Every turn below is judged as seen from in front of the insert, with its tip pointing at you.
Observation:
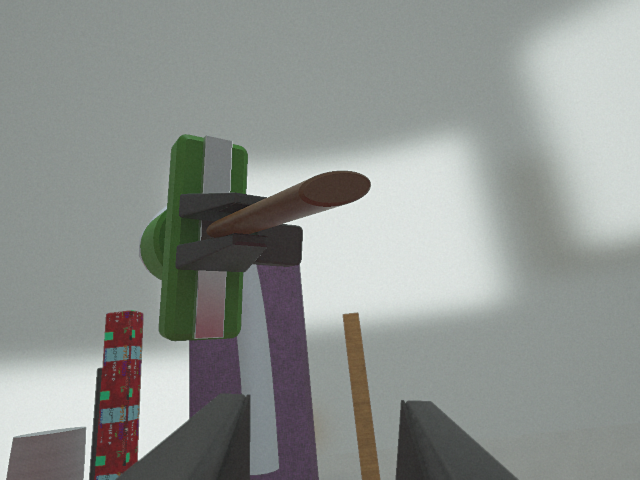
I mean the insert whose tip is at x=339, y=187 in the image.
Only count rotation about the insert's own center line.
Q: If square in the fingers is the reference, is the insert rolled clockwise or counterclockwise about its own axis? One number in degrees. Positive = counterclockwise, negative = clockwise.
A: 16
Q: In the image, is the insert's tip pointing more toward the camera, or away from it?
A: Toward
